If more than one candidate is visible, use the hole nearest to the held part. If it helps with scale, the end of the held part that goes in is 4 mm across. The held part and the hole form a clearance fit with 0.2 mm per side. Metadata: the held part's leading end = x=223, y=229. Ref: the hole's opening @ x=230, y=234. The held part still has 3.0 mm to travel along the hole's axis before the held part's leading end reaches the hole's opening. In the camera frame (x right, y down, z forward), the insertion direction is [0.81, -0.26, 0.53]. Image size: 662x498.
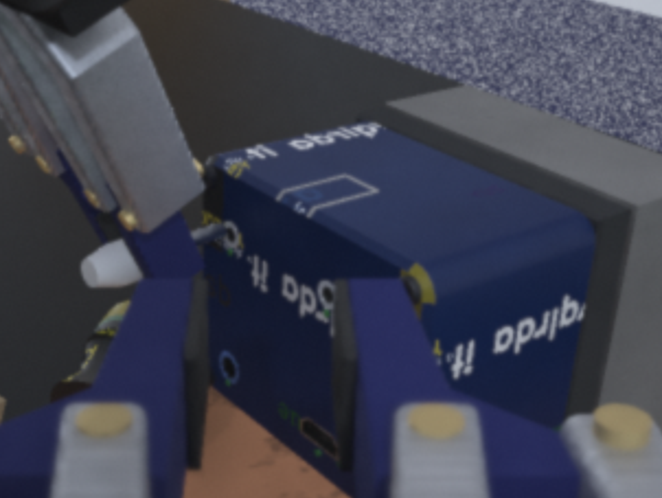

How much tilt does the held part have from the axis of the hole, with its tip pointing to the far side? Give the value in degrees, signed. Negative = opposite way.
5

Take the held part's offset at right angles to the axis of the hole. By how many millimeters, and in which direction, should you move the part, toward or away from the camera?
2 mm away from the camera

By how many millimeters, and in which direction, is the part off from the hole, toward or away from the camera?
2 mm toward the camera

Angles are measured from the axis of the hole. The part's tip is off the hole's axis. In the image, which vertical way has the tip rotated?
Up

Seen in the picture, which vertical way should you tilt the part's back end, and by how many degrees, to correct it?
Up, 3°
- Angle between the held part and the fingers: 65 degrees
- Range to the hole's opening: 29.8 cm
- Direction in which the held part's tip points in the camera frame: [0.74, -0.29, 0.60]
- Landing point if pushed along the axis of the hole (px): x=232, y=226
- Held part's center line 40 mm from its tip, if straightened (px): x=86, y=266
